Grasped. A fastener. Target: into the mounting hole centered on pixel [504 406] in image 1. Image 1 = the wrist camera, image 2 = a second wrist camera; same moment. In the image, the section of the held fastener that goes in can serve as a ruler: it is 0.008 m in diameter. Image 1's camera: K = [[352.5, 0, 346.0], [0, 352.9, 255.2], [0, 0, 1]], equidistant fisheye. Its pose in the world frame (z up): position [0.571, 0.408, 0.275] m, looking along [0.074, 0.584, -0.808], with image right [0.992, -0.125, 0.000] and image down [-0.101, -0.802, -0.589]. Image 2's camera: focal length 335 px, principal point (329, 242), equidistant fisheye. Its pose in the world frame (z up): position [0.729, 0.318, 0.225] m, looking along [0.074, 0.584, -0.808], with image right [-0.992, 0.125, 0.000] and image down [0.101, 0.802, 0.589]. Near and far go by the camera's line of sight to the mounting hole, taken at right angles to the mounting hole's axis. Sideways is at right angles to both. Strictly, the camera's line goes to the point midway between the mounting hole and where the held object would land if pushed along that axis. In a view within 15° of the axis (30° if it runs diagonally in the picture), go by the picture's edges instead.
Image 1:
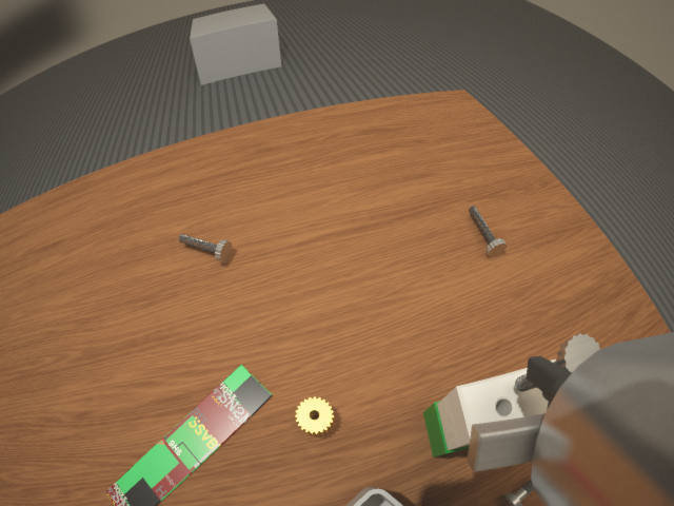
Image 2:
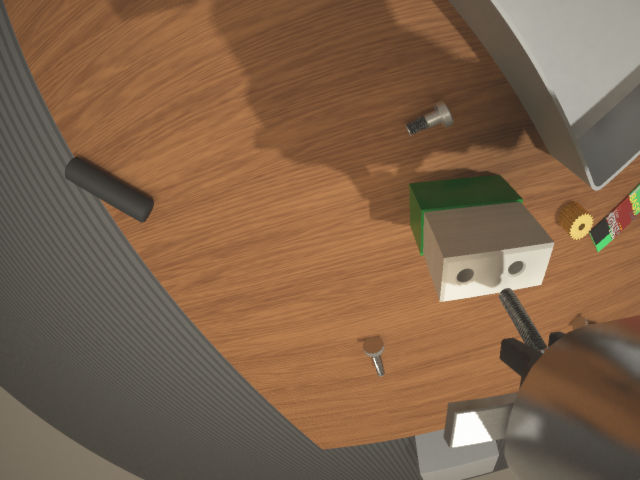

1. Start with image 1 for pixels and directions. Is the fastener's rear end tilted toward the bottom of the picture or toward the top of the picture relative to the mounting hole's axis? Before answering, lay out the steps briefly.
Tip at (521, 384)
50 mm back along its center line: (584, 359)
If it were straight, that would be at (577, 343)
The difference has a component of 16.9 px toward the bottom of the picture
At about 2.65 px/mm, that's 16.9 / 2.65 = 6.4 mm
Its rear end leans asin(6.4 / 50) = 7° that way, so its tip points toward the top of the picture
So: Down
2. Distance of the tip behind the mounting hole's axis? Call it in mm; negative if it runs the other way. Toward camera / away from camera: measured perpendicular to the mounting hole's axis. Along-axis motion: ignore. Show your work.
Image 1: tip at (521, 384), mounting hole at (504, 406)
Image 2: tip at (505, 293), mounting hole at (516, 269)
Let g be the gap along the axis, d the offset away from image 1's camera, and s the offset downward in image 1
s ≈ -5.4 mm
In image 1 it looks 12.1 mm out along the axis: 0.45 g + 0.89 d + 0.03 s = 12.1
In image 2 it looks 7.2 mm out along the axis: 0.77 g - 0.23 d - 0.59 s = 7.2
Solving: g = 8.1 mm, d = 9.7 mm
So: +9.7
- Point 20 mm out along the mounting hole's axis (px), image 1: (522, 396)
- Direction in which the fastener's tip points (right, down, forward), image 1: [-0.03, 0.48, 0.88]
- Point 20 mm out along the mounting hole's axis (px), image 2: (533, 297)
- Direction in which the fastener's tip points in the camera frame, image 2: [0.03, -0.48, 0.88]
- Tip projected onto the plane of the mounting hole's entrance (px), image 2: (499, 282)
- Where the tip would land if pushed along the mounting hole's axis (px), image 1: (514, 388)
